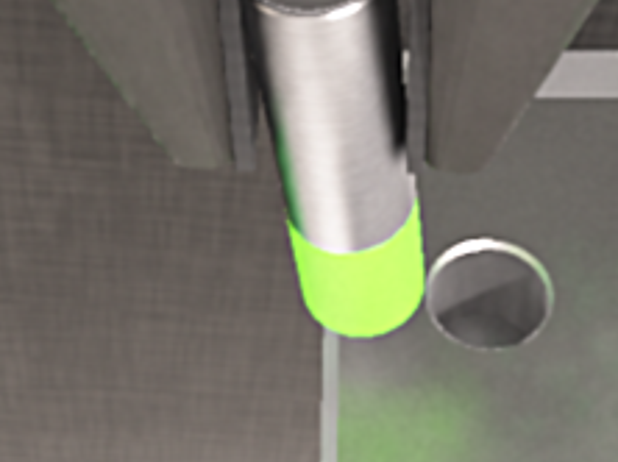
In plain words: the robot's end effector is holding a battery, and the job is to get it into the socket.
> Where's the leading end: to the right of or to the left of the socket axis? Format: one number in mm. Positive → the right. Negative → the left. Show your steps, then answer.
Leading end at [363, 284], socket at [489, 294]
Gap along the axis ≈ 7.3 mm
Pushed straight in, it lands at [364, 328]
Its miss has a component of 123.2 px to the left
Scale that way ≈ 10.9 px/mm
Offset = 123.2 / 10.9 = 11.3 mm
Answer: -11.3
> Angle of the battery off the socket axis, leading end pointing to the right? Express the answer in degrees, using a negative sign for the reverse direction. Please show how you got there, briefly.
Leading end at [363, 284]
30 mm back along its center line: [332, 81]
If it were straight, that would be at [362, 58]
The difference has a component of 27.4 px to the left
At about 13.83 px/mm, that's 27.4 / 13.83 = 2.0 mm
Its rear end leans asin(2.0 / 30) = 4° that way, so its leading end points to the right
Answer: 4
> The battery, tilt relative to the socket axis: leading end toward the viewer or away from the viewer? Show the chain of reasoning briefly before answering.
Leading end at [363, 284]
30 mm back along its center line: [332, 81]
If it were straight, that would be at [362, 58]
The difference has a component of 23.3 px toward the viewer
At about 10.52 px/mm, that's 23.3 / 10.52 = 2.2 mm
Its rear end leans asin(2.2 / 30) = 4° that way, so its leading end points away from the viewer
Answer: away
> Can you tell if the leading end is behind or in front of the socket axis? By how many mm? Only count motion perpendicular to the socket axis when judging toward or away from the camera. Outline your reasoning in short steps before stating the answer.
Leading end at [363, 284], socket at [489, 294]
Gap along the axis ≈ 7.3 mm
Pushed straight in, it lands at [364, 328]
Its miss has a component of 39.9 px toward the viewer
Scale that way ≈ 9.29 px/mm
Offset = 39.9 / 9.29 = 4.3 mm
Answer: in front, 4.3 mm
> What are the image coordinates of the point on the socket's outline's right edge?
[548, 297]
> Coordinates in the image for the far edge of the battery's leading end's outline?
[367, 234]
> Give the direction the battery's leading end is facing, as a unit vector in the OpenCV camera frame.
[0.03, 0.57, 0.82]
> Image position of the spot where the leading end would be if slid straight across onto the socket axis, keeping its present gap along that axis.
[493, 249]
